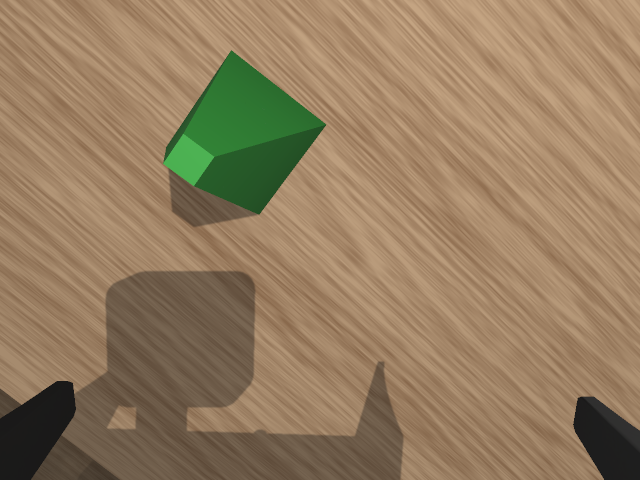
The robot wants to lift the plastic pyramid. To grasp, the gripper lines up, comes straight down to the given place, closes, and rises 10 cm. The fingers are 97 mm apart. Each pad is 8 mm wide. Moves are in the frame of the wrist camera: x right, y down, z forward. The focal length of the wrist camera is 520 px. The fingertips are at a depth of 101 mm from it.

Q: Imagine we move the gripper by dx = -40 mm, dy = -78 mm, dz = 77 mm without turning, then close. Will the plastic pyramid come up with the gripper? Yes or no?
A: No

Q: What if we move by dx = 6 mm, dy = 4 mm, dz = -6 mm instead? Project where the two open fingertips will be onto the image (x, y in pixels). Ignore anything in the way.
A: [91, 428] and [623, 444]

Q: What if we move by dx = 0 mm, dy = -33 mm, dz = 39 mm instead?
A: [142, 230] and [503, 239]

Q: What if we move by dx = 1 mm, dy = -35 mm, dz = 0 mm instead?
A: [78, 218] and [579, 231]

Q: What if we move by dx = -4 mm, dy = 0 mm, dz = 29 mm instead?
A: [114, 361] and [503, 373]
